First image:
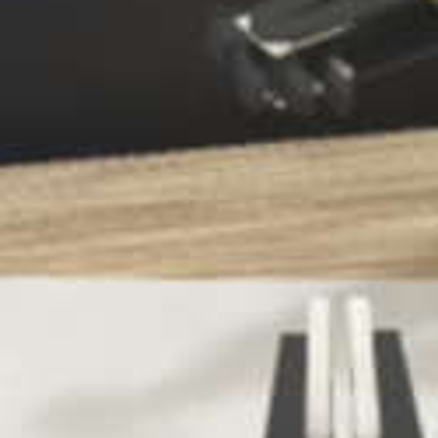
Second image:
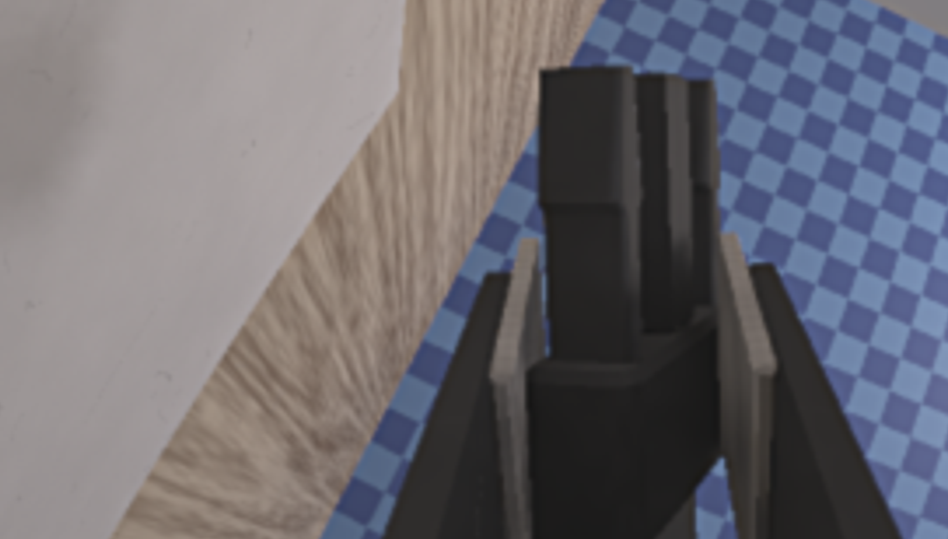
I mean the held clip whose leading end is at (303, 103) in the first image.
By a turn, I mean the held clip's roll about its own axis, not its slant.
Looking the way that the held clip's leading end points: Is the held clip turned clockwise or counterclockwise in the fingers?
counterclockwise
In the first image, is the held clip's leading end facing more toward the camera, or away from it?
toward
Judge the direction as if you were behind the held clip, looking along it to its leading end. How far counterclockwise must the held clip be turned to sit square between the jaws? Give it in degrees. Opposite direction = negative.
-19
